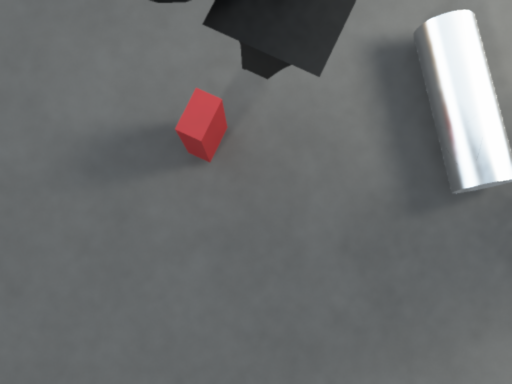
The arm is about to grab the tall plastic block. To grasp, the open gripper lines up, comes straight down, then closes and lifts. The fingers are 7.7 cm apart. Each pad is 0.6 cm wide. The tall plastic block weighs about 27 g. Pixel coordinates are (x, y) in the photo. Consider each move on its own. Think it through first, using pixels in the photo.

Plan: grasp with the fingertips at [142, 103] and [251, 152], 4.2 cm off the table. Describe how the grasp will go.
Way in: clear.
The fingers overlap it by 1.9 cm from their tips.
Width at the pads: 1.7 cm
Once gripped, the pads press on it head-on.
Weight: about 27 g
Center of mass: [203, 128], 0.4 cm horizontally from the middle of where it's gripped
The pads can hold that.
Answer: It's held firmly, and lifts cleanly.

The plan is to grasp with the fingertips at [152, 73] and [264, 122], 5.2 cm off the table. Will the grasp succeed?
Way in: clear.
The fingers overlap it by 0.8 cm from their tips.
Width at the pads: 1.7 cm
Once gripped, the pads press on it head-on.
Weight: about 27 g
Center of mass: [203, 128], 1.3 cm horizontally from the middle of where it's gripped
The pads can hold that.
Answer: Yes.

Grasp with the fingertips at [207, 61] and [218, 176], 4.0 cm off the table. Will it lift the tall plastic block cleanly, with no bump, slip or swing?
Way in: clear.
The fingers overlap it by 2.0 cm from their tips.
They meet a corner or a slope.
That's too steep for friction to hold.
Answer: No.
